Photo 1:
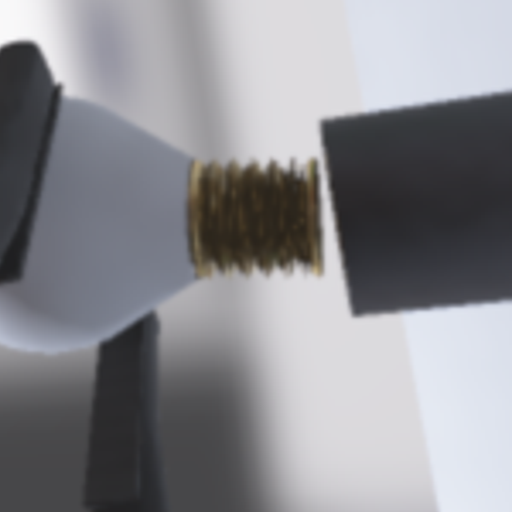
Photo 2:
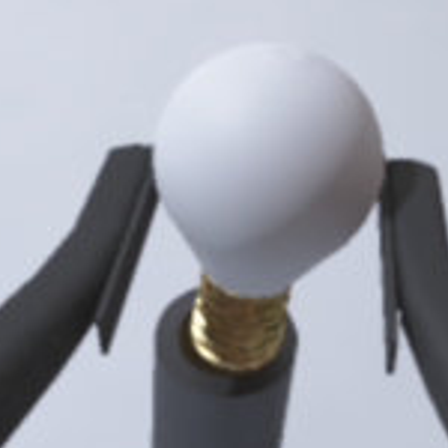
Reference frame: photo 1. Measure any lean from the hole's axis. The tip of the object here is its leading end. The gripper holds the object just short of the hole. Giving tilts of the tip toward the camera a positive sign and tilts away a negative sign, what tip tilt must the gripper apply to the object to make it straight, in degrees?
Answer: -2°
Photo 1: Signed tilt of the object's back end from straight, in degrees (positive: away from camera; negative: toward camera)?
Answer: +2°
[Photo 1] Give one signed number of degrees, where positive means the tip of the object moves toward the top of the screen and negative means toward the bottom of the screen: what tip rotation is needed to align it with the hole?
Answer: 6
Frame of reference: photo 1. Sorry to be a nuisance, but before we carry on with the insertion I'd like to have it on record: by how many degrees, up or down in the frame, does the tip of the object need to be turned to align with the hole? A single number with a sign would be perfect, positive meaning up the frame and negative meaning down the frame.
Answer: +6°
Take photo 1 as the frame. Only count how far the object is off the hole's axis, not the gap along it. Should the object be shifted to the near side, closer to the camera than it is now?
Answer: No
